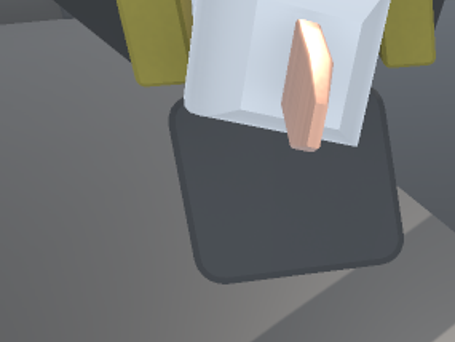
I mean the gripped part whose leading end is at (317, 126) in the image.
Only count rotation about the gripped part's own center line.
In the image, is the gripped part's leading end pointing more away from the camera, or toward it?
Toward
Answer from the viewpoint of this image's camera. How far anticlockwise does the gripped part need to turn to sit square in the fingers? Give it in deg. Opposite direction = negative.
17.9
